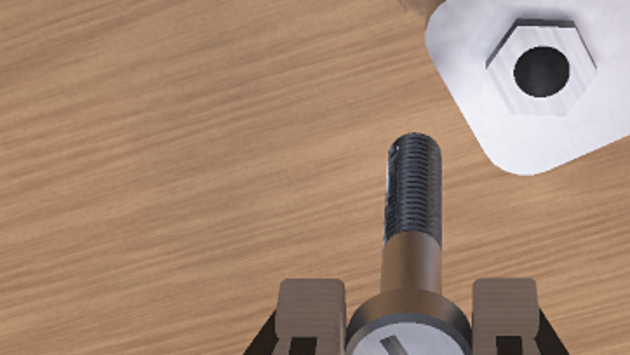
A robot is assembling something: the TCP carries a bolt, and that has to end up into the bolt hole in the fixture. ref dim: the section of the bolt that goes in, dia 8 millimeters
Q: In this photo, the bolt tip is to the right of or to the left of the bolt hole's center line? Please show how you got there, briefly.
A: Tip at [415, 154], bolt hole at [541, 72]
Gap along the axis ≈ 9.5 mm
Pushed straight in, it lands at [416, 122]
Its miss has a component of 128.1 px to the left
Scale that way ≈ 6.73 px/mm
Offset = 128.1 / 6.73 = 19.0 mm
So: Left
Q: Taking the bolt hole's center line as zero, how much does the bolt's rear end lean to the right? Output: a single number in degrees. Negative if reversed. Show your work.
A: Tip at [415, 154]
30 mm back along its center line: [411, 277]
If it were straight, that would be at [411, 275]
The difference has a component of 0.7 px to the left
At about 7.85 px/mm, that's 0.7 / 7.85 = 0.1 mm
Its rear end leans asin(0.1 / 30) = 0° that way
So: 0
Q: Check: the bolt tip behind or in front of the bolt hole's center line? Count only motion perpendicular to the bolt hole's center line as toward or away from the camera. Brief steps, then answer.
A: Tip at [415, 154], bolt hole at [541, 72]
Gap along the axis ≈ 9.5 mm
Pushed straight in, it lands at [416, 122]
Its miss has a component of 43.8 px away from the viewer
Scale that way ≈ 6.02 px/mm
Offset = 43.8 / 6.02 = 7.3 mm
So: Behind
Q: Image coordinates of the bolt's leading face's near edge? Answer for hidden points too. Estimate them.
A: [413, 131]
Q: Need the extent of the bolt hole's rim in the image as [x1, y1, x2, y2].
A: [513, 46, 570, 97]
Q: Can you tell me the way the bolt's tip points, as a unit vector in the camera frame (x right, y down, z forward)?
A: [0.00, -0.62, 0.78]
